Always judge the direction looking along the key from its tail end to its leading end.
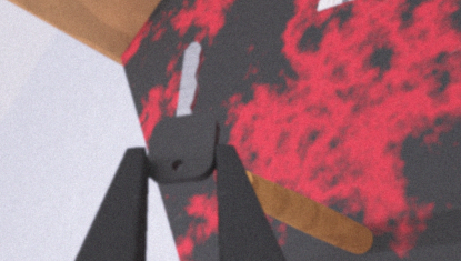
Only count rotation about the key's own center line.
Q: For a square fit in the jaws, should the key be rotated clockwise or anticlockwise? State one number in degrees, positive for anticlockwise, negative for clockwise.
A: -22
